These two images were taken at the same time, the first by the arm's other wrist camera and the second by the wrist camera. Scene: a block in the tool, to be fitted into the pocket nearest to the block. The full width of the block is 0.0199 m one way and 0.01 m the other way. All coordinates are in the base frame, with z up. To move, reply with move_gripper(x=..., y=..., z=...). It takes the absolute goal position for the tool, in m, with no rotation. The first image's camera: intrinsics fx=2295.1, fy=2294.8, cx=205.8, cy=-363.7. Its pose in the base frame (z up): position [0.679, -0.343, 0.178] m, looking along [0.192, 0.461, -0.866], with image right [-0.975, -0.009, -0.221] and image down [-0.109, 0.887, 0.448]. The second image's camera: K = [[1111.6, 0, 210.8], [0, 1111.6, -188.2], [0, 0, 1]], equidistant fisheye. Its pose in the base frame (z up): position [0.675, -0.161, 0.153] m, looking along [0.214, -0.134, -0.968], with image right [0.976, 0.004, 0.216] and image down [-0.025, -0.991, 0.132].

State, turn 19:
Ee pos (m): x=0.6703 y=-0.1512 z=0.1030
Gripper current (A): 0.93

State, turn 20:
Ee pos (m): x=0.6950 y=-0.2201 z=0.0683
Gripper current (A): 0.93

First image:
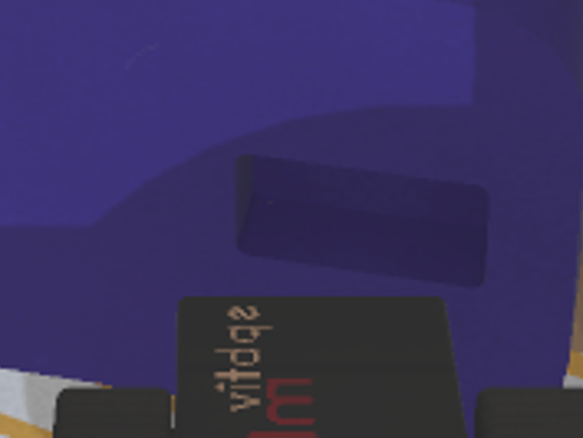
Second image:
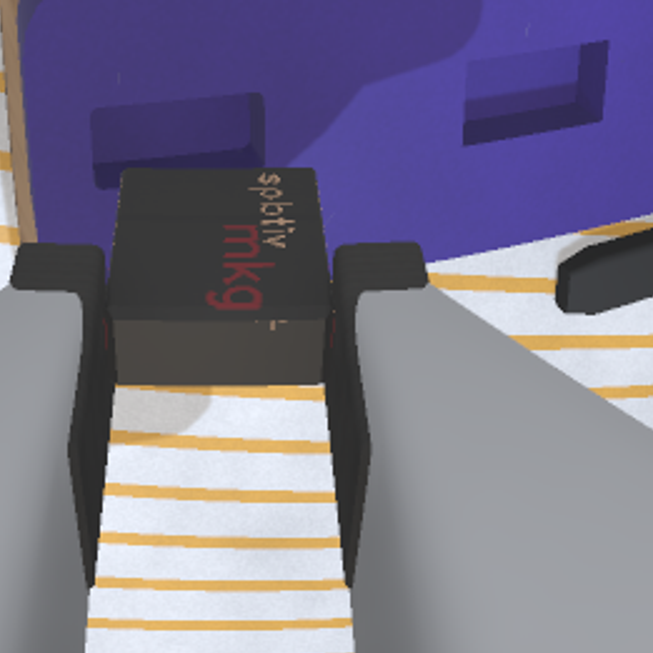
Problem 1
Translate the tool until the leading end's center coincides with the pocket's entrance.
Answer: move_gripper(x=0.6937, y=-0.2196, z=0.0533)
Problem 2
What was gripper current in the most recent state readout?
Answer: 0.93 A
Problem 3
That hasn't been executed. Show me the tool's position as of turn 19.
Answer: x=0.6703 y=-0.1512 z=0.1030
